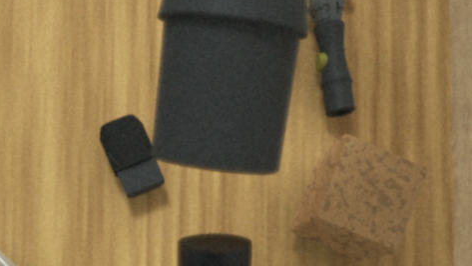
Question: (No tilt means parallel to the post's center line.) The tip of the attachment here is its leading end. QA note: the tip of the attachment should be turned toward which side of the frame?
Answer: Right
